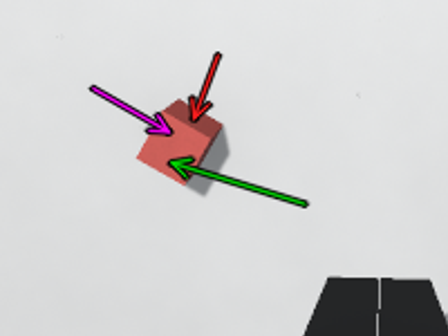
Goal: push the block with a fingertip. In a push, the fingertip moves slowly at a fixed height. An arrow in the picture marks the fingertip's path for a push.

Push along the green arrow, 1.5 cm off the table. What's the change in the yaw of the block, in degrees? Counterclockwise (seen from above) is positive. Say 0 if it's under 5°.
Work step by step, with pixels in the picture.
The push goes from [305, 204] to [171, 162].
In the picture, it goes mostly left.
The center of mass is at [181, 141].
The push's line passes below the center of mass.
Pushing left, below the center of mass, turns it clockwise.
Answer: -59
